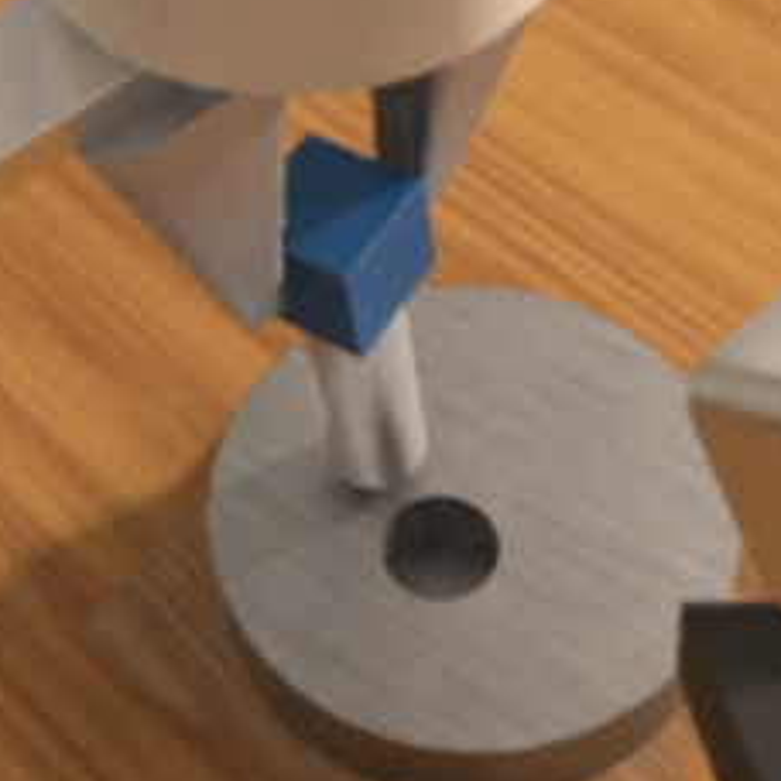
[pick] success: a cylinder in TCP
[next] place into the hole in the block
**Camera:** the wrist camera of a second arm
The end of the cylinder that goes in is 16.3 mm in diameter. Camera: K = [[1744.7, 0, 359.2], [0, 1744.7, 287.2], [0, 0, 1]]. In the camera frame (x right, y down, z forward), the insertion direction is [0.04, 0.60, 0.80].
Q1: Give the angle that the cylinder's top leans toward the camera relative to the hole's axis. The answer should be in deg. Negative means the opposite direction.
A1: 0.7
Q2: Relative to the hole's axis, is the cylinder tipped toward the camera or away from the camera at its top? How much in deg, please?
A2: 0.7 degrees toward
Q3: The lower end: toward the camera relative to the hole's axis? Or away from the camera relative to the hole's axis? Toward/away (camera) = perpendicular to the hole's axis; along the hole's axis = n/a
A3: Away
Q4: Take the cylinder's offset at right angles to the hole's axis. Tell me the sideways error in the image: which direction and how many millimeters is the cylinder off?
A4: Left, 9.7 mm
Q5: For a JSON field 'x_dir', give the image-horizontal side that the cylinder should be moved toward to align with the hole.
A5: right
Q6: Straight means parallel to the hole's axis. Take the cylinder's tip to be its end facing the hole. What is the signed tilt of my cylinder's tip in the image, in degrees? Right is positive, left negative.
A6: 4.4°
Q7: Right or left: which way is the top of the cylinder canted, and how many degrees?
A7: Left, 4.4 degrees
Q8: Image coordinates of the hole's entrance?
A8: (440, 547)
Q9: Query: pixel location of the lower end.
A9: (378, 451)
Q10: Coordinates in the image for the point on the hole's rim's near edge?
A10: (442, 601)
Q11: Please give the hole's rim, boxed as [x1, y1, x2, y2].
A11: [380, 495, 499, 600]
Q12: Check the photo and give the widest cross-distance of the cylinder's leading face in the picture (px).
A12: 73
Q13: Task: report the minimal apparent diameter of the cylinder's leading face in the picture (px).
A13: 62
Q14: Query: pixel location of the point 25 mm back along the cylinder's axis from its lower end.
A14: (361, 369)
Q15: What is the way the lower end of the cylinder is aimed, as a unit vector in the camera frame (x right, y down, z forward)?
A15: [0.12, 0.59, 0.80]
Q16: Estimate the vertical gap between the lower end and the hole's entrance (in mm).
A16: 2.2
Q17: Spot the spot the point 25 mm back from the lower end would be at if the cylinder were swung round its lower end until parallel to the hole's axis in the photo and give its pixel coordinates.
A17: (373, 367)
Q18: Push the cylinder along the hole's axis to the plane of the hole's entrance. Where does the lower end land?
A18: (378, 458)
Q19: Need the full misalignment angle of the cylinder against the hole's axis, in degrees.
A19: 4.5
